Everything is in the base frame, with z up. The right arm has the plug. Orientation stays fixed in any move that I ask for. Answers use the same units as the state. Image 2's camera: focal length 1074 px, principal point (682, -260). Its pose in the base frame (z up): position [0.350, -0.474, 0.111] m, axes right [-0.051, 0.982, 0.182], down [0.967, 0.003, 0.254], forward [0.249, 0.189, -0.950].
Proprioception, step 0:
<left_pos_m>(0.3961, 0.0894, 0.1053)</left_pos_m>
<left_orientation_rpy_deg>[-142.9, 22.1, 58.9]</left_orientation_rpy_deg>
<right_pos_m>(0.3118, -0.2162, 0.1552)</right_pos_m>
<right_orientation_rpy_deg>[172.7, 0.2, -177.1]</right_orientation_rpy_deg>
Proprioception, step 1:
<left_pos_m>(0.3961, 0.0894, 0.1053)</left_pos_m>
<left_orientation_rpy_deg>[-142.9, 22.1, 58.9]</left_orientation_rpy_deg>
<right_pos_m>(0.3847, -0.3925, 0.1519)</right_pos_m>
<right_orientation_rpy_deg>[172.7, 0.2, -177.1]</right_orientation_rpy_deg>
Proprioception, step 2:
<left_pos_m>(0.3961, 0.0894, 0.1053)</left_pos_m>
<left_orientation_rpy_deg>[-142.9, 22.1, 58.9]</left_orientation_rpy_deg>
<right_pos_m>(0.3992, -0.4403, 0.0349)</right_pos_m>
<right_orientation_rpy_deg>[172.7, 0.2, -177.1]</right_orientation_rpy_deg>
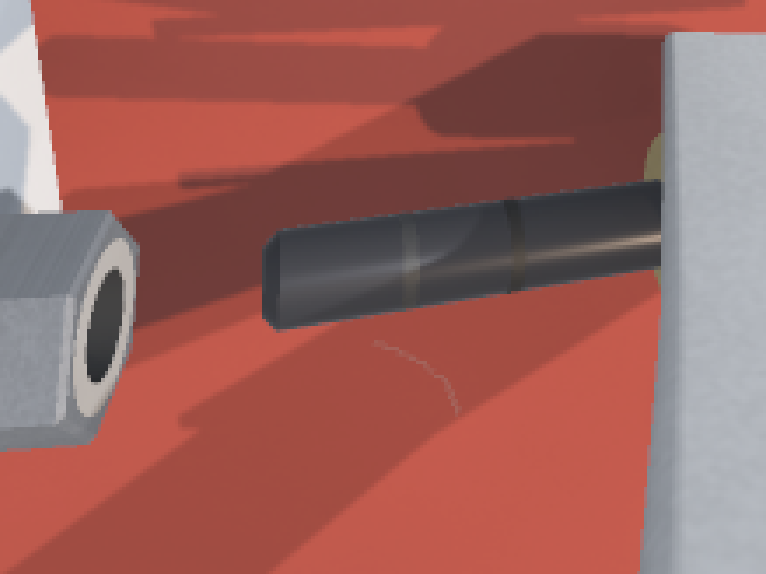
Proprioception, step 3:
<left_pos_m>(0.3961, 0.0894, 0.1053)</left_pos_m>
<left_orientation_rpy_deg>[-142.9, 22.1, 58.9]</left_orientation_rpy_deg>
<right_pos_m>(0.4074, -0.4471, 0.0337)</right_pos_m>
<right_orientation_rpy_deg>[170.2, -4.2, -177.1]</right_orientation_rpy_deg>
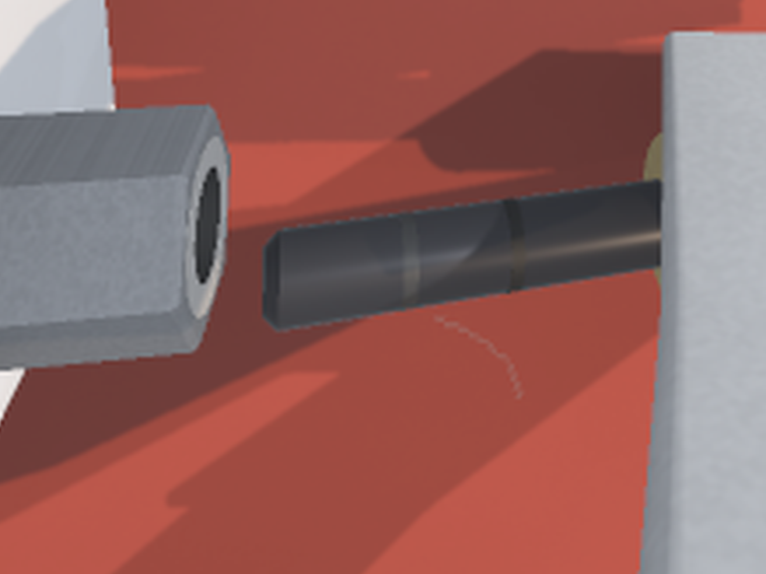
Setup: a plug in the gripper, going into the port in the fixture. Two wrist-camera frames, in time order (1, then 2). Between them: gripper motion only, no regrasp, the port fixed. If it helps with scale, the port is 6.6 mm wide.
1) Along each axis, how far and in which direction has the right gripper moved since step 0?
(0.0956, -0.2309, -0.1215)
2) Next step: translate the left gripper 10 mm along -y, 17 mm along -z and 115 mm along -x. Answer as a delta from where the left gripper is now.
(-0.1150, -0.0100, -0.0170)
